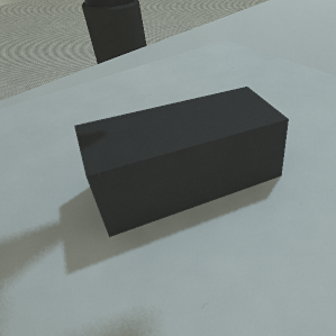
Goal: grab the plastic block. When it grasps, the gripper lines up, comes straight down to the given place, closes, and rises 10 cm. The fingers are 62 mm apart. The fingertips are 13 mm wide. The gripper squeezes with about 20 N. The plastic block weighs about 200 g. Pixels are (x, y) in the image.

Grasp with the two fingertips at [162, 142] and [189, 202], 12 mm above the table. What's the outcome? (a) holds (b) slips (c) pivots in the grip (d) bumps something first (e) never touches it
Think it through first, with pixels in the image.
Way in: clear.
The fingers overlap it by 31 mm from their tips.
Width at the pads: 48 mm
Once gripped, the pads press on it head-on.
Weight: about 200 g
Center of mass: [186, 152], 9 mm horizontally from the middle of where it's gripped
The pads can hold that.
Answer: a
